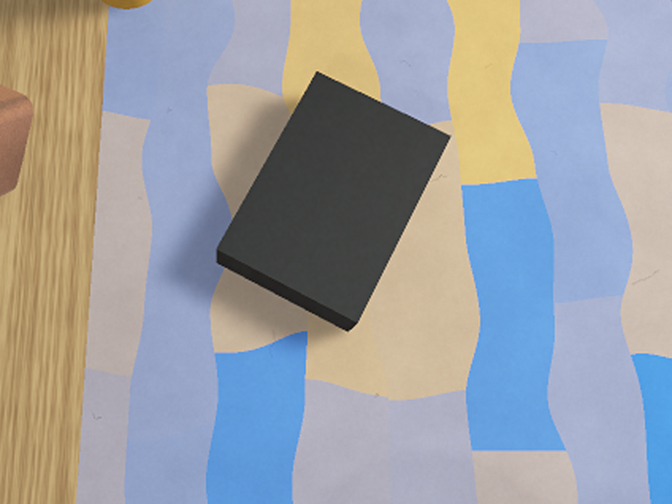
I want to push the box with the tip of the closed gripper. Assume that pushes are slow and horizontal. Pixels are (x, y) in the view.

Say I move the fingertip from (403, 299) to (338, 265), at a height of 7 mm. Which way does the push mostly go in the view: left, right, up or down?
left

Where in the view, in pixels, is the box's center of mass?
(332, 200)

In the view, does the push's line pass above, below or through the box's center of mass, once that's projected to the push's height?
Below it

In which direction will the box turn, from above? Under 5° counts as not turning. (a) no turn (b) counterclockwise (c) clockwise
c
